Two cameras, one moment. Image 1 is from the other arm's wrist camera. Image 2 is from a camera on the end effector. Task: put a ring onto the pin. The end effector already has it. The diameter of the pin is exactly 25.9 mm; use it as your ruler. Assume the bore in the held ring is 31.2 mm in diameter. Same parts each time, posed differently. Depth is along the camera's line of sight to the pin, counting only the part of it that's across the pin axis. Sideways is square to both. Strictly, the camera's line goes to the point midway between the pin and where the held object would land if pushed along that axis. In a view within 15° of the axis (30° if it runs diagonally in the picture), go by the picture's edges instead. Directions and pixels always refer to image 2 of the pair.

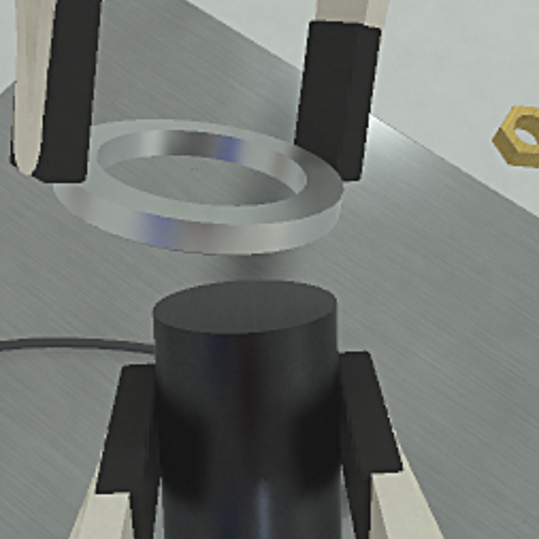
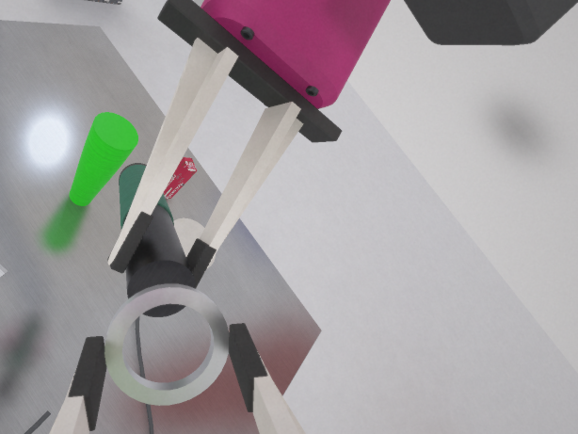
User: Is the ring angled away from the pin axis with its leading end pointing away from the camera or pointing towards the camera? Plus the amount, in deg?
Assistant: Away, 17 degrees
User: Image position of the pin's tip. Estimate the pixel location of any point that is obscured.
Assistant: (162, 289)
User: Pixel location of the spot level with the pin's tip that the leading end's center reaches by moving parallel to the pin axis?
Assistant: (162, 314)
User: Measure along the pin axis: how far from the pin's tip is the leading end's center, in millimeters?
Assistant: 14.9 mm

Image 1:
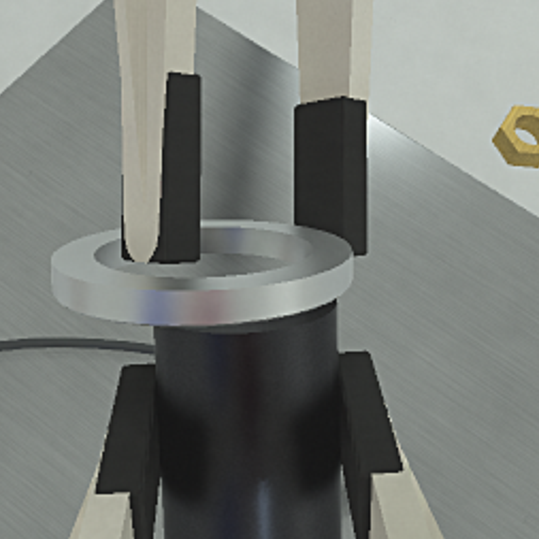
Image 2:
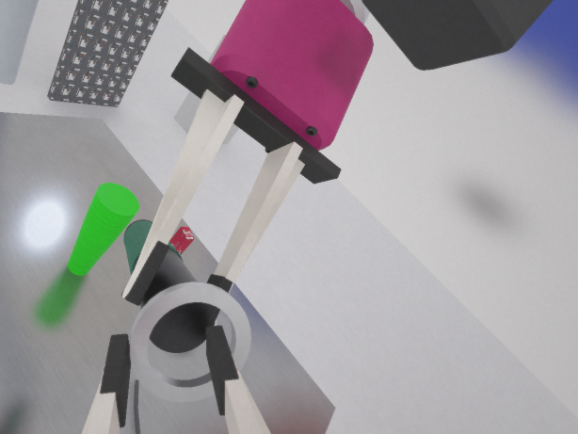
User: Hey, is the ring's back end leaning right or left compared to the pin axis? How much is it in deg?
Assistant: 0 degrees
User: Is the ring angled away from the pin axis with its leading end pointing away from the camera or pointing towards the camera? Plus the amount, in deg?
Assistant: Away, 2 degrees
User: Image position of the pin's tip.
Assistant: (181, 319)
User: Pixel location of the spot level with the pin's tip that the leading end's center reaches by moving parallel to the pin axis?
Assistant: (188, 335)
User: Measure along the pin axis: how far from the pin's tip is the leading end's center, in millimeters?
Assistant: 2.8 mm
